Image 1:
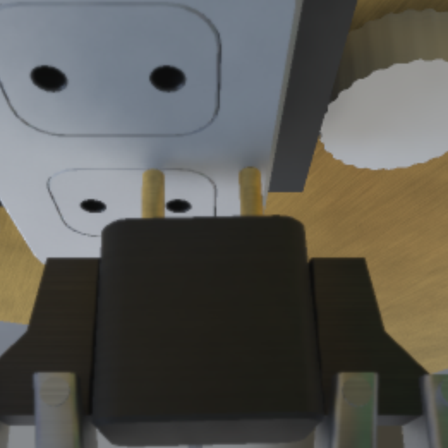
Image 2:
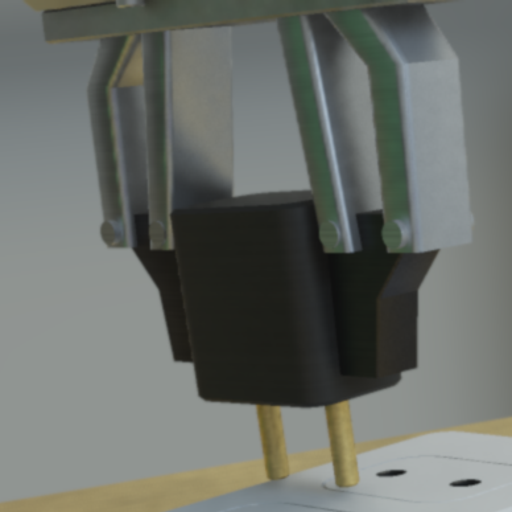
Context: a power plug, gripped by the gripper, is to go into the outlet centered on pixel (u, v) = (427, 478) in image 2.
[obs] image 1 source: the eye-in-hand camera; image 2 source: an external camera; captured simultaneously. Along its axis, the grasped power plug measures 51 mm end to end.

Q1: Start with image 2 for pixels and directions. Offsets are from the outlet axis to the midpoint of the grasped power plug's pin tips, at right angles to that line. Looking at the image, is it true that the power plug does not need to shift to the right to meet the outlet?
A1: No
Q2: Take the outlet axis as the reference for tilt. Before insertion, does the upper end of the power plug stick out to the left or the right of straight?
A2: left
